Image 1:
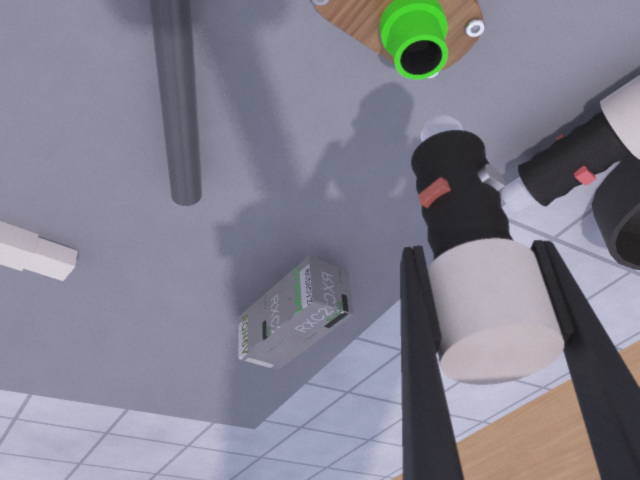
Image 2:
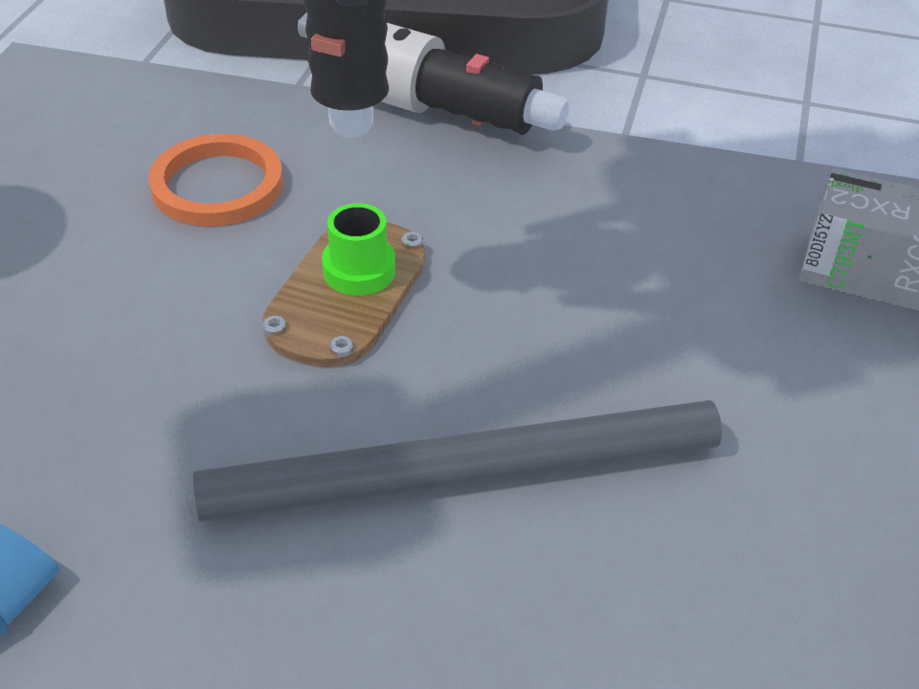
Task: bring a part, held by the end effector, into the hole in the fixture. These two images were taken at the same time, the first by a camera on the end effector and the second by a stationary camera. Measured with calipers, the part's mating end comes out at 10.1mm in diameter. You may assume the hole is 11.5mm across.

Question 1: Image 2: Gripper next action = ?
It's lined up and straight, so push it straight in.
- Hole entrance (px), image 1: (421, 57)
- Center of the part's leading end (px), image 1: (440, 127)
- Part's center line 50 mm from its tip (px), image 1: (485, 298)
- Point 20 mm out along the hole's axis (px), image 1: (434, 106)
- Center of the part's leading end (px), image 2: (351, 127)
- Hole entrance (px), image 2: (356, 221)
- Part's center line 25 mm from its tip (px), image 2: (346, 29)
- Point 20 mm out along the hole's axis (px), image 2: (353, 154)
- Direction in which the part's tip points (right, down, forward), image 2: [-0.02, 0.70, 0.71]
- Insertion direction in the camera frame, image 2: [-0.02, 0.70, 0.71]
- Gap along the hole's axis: 28 mm
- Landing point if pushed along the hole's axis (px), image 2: (356, 221)
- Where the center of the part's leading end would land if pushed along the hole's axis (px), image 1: (421, 57)
